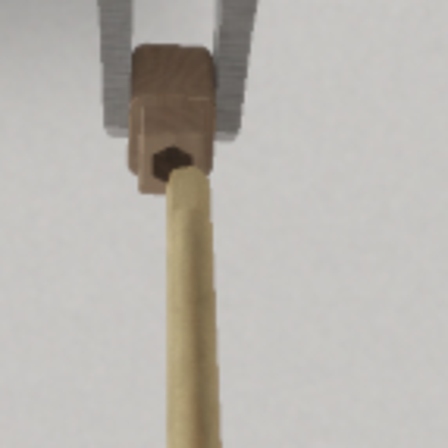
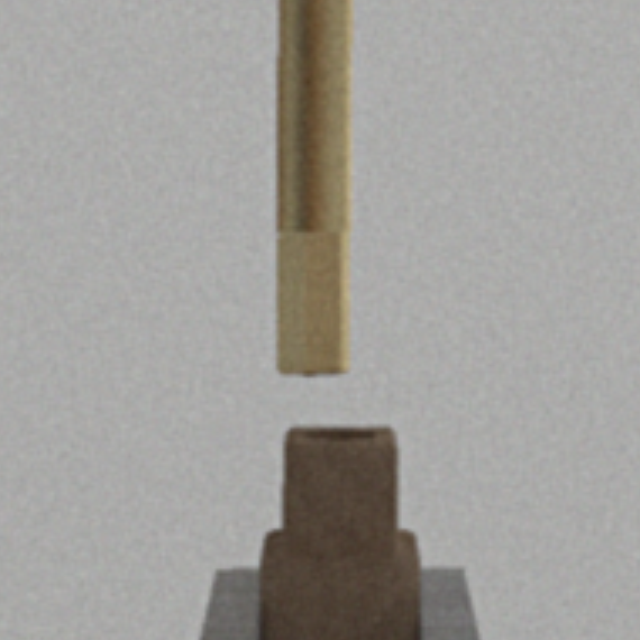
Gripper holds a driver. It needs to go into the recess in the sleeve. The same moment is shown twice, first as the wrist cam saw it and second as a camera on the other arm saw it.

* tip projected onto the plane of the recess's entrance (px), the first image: [187, 166]
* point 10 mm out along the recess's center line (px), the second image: [341, 292]
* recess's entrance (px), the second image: [340, 434]
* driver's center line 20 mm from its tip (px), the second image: [314, 94]
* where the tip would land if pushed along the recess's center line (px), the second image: [313, 434]

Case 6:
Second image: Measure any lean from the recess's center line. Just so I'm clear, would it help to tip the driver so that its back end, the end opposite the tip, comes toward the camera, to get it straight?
Yes

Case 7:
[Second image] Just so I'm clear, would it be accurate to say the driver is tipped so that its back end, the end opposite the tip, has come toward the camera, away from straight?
No
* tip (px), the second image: [313, 374]
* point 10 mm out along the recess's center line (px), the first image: [172, 204]

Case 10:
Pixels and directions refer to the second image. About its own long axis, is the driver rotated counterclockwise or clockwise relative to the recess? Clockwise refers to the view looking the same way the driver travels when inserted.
clockwise

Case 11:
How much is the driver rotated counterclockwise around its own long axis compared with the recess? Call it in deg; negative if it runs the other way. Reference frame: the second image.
-13
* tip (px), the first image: [188, 182]
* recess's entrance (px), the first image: [172, 165]
